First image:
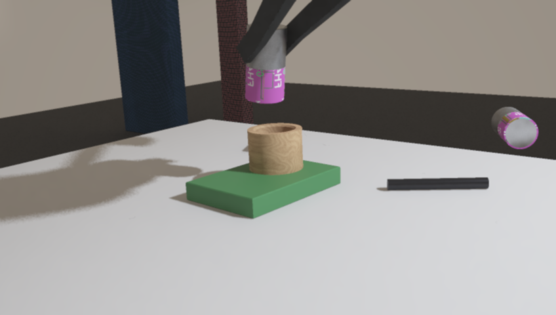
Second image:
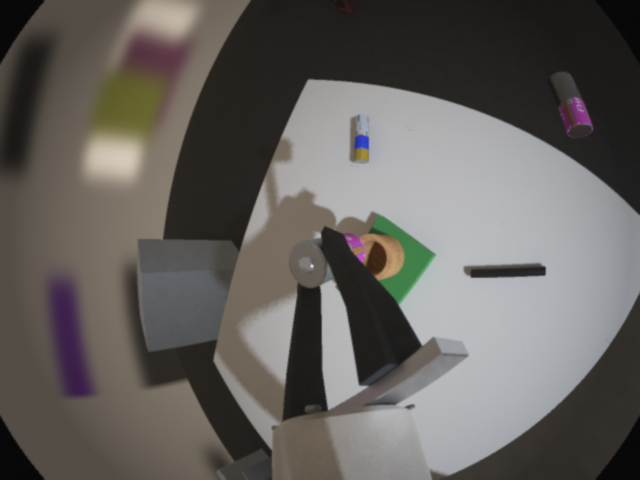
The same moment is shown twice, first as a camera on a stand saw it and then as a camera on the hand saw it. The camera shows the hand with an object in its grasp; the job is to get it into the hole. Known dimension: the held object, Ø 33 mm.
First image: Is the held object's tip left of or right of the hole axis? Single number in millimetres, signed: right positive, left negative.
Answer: -7.1

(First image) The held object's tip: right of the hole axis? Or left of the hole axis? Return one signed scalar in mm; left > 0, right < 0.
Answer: 7.1

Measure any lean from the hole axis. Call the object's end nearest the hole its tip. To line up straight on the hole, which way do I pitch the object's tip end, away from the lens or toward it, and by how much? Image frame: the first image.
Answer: Toward the lens, 8°

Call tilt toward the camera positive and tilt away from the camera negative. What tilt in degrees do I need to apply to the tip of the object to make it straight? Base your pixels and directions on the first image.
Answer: +8°

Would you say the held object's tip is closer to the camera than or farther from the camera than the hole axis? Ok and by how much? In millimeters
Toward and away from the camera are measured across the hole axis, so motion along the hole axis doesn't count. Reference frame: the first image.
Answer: 8.0 mm farther

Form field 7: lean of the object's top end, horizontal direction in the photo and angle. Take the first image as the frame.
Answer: Right, 5°

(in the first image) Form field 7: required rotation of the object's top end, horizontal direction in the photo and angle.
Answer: Left, 5°
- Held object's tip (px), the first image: [264, 98]
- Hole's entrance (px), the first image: [274, 128]
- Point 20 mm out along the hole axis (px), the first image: [273, 105]
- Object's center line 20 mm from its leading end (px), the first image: [265, 75]
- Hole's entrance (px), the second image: [369, 257]
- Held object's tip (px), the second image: [348, 251]
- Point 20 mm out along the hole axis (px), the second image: [359, 258]
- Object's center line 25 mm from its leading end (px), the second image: [334, 256]
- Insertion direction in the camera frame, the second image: [0.66, 0.02, 0.75]
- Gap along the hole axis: 25.2 mm
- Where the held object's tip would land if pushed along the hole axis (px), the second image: [362, 250]
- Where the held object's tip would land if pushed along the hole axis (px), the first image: [266, 127]

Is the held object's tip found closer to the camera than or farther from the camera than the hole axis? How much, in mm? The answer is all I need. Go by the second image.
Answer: 7.6 mm farther

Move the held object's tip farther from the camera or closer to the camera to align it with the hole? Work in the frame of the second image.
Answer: Closer
